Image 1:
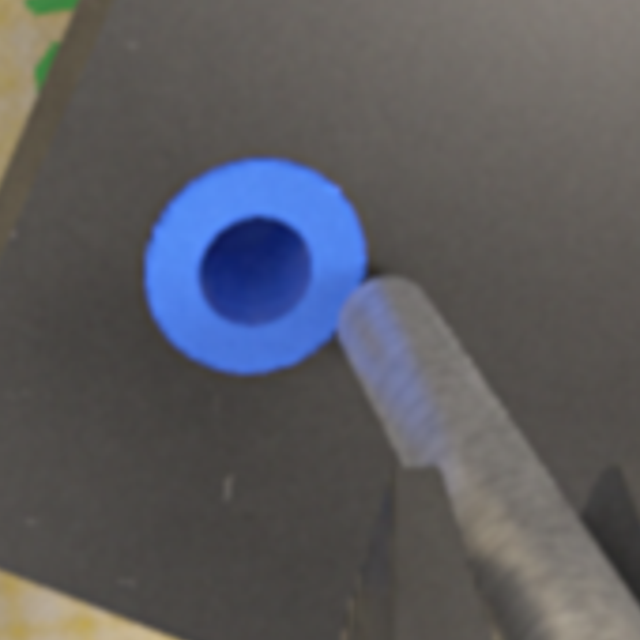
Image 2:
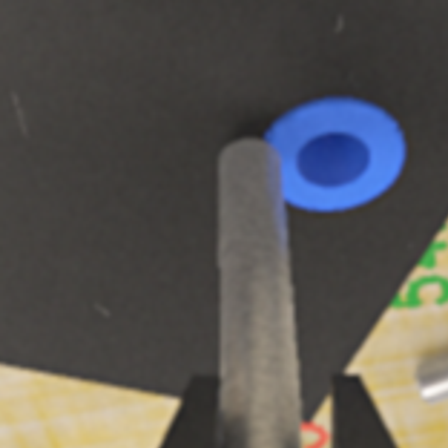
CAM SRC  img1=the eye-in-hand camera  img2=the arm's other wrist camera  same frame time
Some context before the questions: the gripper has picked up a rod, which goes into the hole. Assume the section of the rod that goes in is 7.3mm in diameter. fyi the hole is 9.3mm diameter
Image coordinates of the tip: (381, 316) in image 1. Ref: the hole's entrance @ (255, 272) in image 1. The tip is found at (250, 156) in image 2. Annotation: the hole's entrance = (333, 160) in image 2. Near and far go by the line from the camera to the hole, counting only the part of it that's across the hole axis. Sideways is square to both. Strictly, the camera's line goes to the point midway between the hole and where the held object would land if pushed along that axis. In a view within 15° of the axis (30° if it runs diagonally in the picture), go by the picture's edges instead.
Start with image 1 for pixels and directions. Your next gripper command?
Swing the rod's rear end 2 degrees toward the camera, pivoting on its tip. Shift the rod 7.5 mm left and 7.5 mm toward the camera. Then guide it straight in.
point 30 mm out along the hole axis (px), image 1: (306, 418)
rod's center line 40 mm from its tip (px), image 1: (526, 561)
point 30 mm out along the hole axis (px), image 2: (370, 370)
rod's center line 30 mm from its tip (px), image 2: (259, 368)
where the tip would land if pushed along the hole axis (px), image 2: (249, 147)
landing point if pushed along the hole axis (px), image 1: (377, 309)
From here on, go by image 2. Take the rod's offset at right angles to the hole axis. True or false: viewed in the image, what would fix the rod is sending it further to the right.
True
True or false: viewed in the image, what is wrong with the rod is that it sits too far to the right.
False
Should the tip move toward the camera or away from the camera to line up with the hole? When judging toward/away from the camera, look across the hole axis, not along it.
away
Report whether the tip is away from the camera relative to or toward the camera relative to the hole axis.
toward
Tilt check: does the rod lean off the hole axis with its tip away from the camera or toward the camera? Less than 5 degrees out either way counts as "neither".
neither
